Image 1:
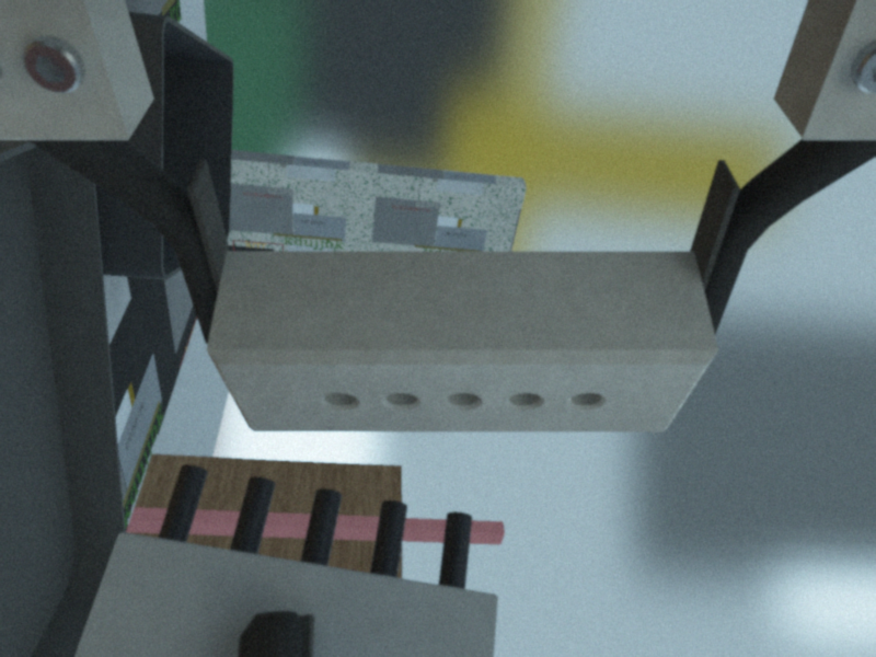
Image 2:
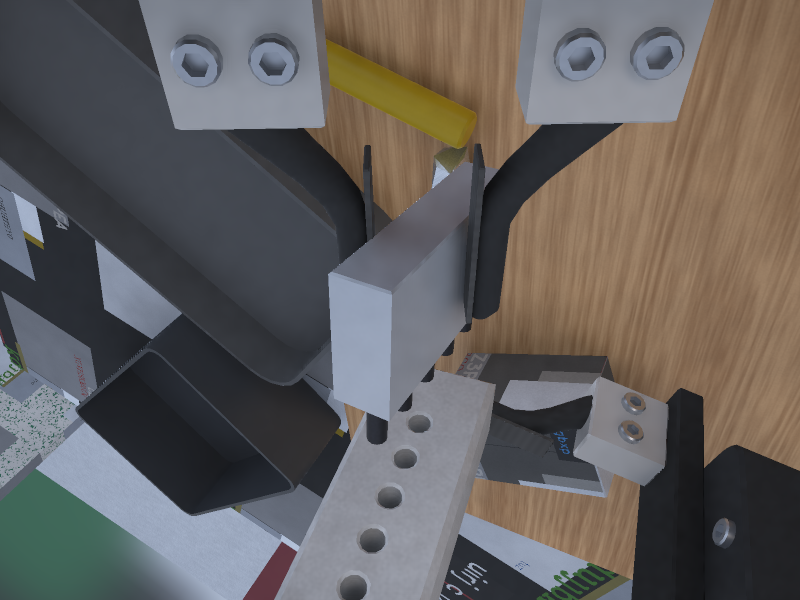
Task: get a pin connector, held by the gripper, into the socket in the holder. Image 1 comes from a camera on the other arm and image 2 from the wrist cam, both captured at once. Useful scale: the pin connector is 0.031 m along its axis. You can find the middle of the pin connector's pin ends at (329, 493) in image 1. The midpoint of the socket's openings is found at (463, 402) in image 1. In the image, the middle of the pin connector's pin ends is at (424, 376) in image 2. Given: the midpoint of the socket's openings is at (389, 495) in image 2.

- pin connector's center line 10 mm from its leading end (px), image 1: (310, 579)
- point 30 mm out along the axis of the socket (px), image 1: (468, 654)
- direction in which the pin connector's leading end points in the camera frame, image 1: [0.12, -0.84, 0.52]
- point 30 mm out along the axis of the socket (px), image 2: (386, 374)
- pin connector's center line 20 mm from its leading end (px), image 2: (430, 277)
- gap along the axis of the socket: 12.4 mm
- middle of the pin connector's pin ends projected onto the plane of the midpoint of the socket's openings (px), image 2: (423, 421)
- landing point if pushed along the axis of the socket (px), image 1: (337, 399)

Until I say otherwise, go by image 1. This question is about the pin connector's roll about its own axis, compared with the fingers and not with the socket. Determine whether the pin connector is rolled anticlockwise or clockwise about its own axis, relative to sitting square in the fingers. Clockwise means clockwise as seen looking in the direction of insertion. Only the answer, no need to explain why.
clockwise

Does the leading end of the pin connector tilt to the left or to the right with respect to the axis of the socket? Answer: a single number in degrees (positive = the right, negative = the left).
7

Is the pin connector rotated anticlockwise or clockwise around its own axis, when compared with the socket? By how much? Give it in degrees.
10° clockwise

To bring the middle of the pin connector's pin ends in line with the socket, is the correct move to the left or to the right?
right

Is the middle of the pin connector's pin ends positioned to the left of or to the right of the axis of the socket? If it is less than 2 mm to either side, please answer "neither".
left

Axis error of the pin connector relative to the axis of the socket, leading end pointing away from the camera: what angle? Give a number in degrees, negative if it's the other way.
-1
